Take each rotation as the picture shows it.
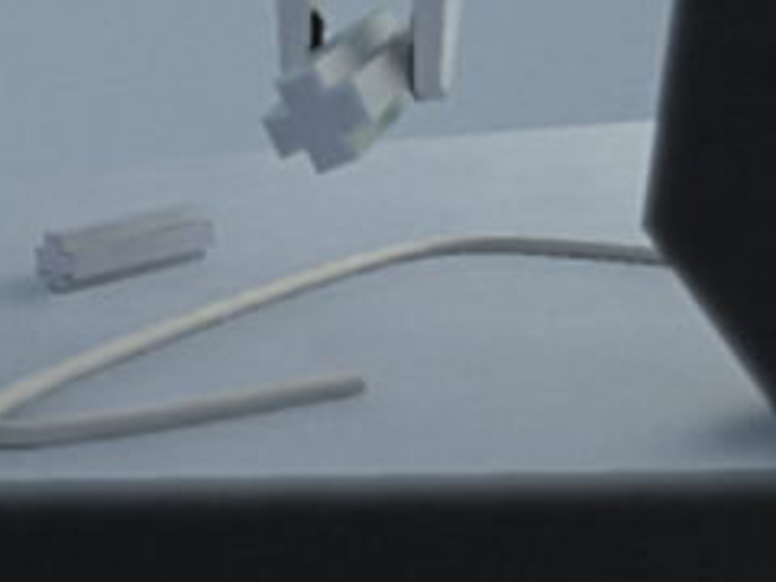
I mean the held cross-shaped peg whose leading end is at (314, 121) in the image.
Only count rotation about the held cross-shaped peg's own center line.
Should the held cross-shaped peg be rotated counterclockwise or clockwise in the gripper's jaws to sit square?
clockwise

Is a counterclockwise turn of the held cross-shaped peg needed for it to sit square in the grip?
no
